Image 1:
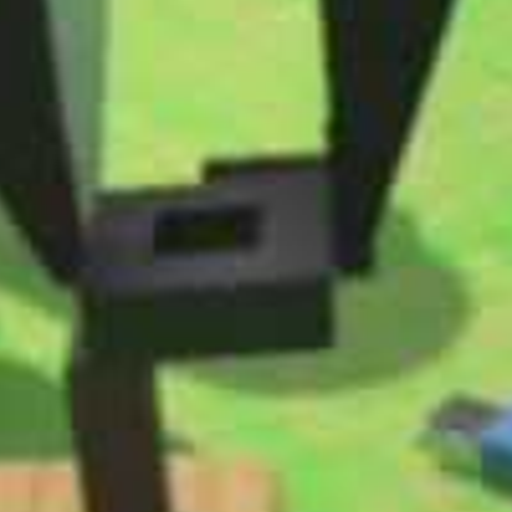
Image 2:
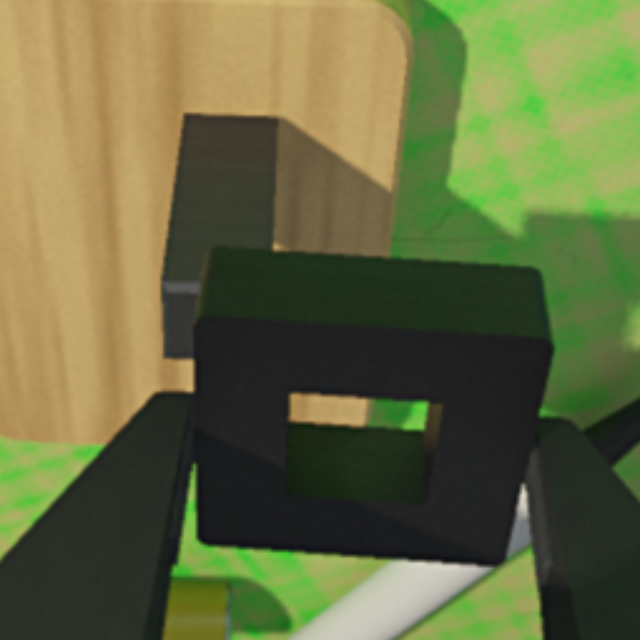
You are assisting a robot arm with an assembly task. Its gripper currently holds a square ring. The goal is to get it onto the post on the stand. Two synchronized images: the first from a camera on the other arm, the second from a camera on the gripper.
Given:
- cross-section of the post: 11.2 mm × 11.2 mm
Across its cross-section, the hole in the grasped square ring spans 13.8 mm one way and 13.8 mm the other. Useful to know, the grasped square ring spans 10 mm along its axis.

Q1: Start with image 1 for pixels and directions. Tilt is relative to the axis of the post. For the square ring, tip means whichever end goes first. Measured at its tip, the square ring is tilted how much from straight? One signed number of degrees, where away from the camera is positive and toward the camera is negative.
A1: -3°
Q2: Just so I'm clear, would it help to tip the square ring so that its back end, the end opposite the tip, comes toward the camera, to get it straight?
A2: Yes
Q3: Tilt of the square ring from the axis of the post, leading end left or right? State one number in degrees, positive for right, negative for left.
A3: +2
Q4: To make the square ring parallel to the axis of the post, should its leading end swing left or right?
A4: Left
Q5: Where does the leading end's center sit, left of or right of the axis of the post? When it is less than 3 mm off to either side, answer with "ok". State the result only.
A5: Right
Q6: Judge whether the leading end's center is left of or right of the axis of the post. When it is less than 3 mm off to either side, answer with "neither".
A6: Right
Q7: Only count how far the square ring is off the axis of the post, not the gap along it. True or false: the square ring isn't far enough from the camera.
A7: True
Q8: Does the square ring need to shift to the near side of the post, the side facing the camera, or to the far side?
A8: far
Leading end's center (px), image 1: (216, 303)
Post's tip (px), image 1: (107, 343)
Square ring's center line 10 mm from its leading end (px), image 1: (207, 230)
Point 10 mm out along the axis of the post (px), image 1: (98, 274)
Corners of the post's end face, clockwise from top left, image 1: (74, 326), (146, 323), (141, 361), (67, 364)
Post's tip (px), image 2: (215, 328)
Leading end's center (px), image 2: (361, 377)
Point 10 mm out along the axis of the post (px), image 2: (209, 401)
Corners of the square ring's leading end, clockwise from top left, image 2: (205, 243), (545, 265), (496, 492), (206, 471)
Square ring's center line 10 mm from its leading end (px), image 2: (360, 451)
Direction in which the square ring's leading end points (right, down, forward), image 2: [0.07, -0.62, 0.78]
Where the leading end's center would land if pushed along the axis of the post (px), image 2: (360, 337)
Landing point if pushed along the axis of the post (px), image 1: (219, 341)
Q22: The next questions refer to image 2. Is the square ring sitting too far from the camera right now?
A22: Yes
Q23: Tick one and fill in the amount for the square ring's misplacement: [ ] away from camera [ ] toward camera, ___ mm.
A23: Away from camera, 0.9 mm
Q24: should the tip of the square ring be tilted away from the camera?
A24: no
